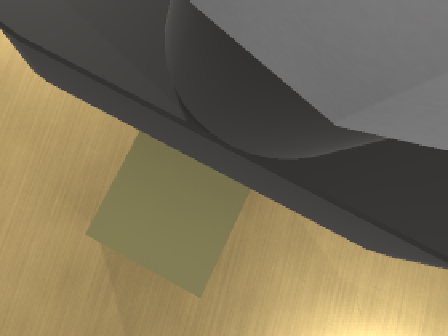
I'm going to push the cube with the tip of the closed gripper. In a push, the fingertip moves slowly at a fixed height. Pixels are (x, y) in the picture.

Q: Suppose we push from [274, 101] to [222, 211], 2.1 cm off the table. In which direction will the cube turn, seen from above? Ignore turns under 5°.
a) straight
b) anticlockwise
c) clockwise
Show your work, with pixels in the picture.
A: In the picture, it goes mostly down.
The center of mass is at [167, 205].
The push's line passes right of the center of mass.
Pushing down, right of the center of mass, turns it clockwise.
Answer: c
